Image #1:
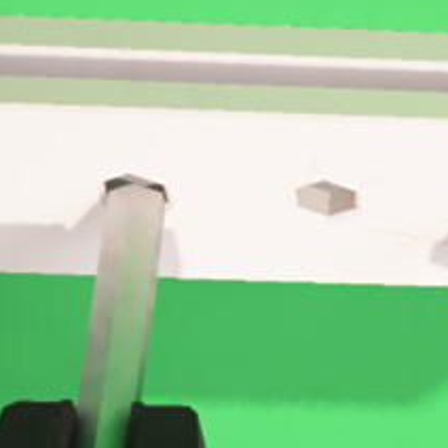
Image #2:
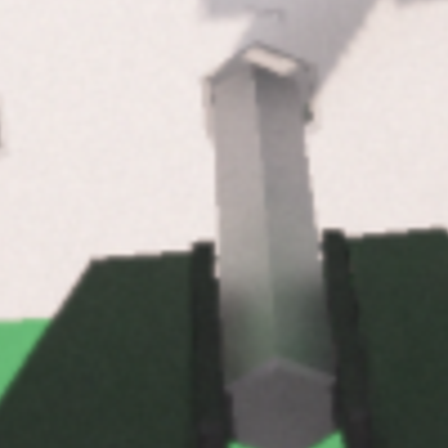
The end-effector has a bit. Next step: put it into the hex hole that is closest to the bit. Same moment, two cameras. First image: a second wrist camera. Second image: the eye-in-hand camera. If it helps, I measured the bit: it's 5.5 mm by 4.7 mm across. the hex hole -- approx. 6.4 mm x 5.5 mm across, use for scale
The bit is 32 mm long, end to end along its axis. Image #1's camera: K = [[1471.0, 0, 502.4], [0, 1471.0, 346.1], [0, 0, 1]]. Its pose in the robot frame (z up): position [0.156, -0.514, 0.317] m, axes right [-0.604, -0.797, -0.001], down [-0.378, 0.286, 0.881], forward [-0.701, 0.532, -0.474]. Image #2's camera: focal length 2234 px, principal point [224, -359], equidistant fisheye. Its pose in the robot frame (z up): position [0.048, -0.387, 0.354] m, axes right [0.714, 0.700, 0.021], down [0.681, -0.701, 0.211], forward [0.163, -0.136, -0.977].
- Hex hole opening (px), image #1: [135, 196]
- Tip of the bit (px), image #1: [138, 197]
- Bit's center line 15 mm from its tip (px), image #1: [118, 341]
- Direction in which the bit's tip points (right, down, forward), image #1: [0.00, -0.88, 0.47]
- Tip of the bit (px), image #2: [256, 104]
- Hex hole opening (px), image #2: [261, 102]
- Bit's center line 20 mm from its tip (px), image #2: [271, 277]
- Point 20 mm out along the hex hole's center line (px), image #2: [277, 274]
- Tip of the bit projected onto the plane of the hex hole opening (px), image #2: [256, 103]
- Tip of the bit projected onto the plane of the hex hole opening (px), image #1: [138, 196]

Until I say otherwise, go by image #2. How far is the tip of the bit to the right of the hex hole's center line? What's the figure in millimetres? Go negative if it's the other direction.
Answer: -0.3

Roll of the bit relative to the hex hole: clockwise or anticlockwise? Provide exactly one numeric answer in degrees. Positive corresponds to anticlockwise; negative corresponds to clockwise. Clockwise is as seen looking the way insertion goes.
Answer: 0

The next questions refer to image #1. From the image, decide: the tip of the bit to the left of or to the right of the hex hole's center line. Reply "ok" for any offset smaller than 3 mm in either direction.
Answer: ok
